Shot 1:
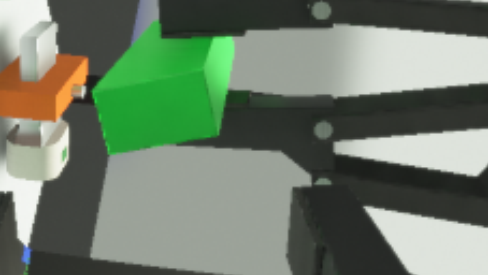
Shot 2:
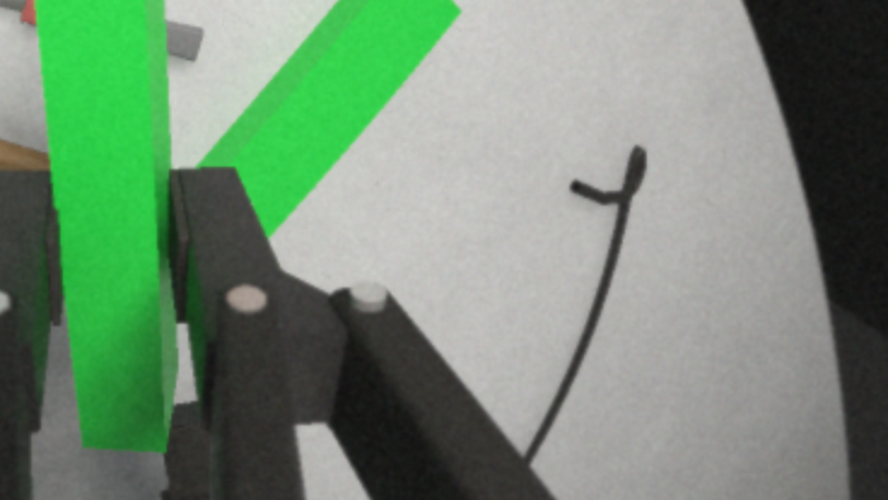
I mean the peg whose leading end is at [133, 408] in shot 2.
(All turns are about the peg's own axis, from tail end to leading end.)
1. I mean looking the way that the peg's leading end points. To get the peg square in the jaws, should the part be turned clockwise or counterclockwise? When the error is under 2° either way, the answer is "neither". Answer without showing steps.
Counterclockwise
